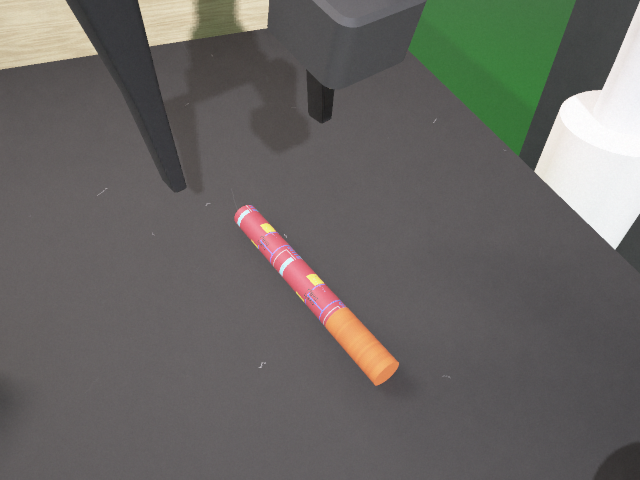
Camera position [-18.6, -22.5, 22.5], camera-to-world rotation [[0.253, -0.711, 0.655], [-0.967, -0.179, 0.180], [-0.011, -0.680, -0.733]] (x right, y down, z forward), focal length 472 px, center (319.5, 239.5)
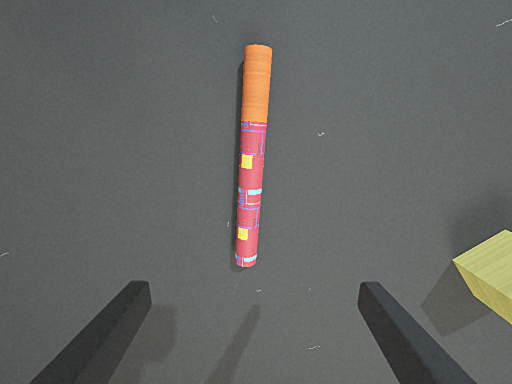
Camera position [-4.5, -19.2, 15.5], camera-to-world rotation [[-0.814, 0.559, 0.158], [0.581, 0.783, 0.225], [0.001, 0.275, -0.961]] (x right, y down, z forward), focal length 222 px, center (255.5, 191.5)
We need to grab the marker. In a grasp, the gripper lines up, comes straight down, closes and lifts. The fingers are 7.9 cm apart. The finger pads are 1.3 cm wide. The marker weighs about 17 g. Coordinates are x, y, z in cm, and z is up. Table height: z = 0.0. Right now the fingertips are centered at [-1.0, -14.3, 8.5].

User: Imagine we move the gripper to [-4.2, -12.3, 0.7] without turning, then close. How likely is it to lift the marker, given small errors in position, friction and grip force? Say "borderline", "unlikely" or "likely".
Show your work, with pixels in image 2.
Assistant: Open fingertips: [252, 214] and [363, 214]
Their height above the table: 0.7 cm
Way in: a finger hits the marker at [247, 225].
Answer: unlikely
